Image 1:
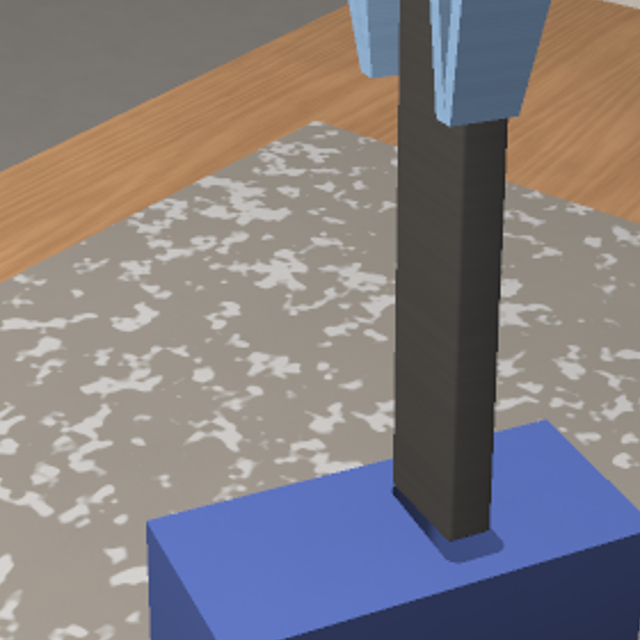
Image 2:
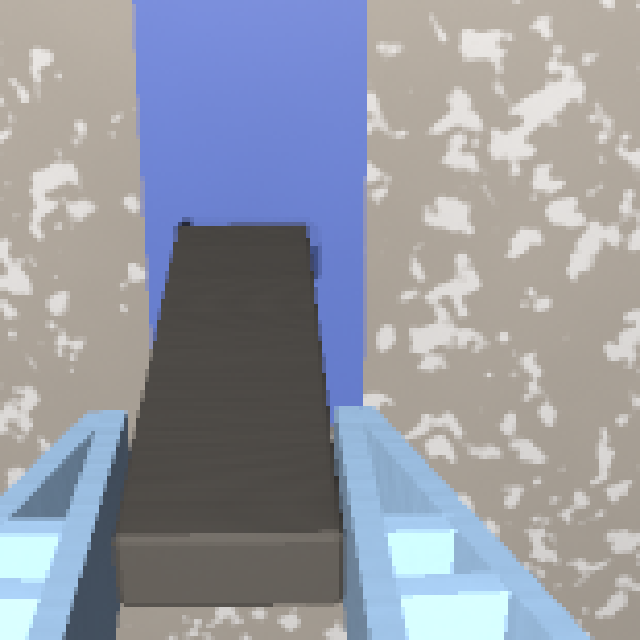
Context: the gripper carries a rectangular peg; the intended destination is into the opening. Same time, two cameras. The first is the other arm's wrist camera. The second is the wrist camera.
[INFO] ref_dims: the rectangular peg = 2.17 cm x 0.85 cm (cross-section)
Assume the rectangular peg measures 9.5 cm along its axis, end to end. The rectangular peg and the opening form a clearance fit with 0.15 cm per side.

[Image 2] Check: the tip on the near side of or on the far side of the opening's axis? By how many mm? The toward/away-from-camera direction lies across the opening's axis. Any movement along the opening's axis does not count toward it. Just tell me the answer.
Near side, 2 mm
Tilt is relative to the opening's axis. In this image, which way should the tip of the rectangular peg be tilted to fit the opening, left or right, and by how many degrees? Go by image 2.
Right, 5 degrees
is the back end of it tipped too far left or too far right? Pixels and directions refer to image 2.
right
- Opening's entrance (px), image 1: [446, 517]
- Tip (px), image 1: [440, 507]
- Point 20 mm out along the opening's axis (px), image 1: [454, 424]
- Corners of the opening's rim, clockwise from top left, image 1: [386, 487], [442, 472], [509, 549], [451, 566]
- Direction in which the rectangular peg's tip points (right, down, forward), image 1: [-0.02, 0.90, 0.43]
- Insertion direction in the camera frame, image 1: [-0.06, 0.86, 0.50]
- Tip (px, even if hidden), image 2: [242, 247]
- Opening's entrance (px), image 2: [247, 251]
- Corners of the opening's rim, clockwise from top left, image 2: [174, 218], [320, 219], [320, 283], [177, 282]
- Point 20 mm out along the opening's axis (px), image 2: [235, 293]
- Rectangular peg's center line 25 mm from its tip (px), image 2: [240, 302]
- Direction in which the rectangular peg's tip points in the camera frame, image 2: [0.00, -0.34, 0.94]
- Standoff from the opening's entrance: 3 mm
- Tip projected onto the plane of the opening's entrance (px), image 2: [244, 241]
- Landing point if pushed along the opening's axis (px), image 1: [439, 521]
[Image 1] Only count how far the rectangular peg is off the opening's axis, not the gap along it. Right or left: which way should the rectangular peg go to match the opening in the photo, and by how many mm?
Right, 1 mm
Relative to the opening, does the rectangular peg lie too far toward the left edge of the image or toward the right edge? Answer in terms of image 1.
It lies too far toward the left edge.
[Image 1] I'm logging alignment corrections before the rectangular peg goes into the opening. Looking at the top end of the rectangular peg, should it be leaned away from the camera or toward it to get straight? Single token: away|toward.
toward
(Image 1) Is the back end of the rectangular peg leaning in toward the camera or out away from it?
away
